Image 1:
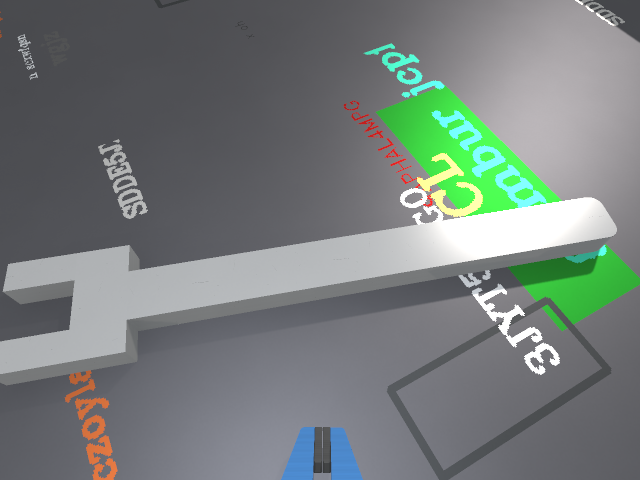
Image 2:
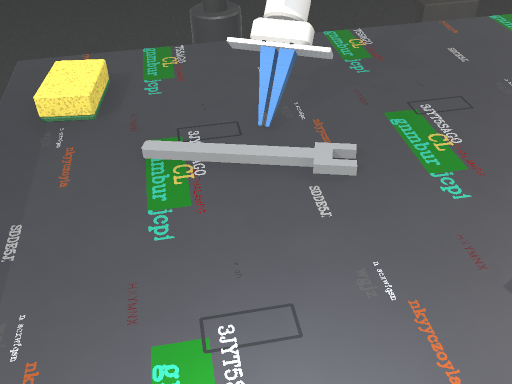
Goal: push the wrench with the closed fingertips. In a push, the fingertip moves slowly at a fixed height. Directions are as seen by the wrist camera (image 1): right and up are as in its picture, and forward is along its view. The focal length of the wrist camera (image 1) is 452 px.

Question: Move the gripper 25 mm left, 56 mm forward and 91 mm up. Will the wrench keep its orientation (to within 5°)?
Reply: No.
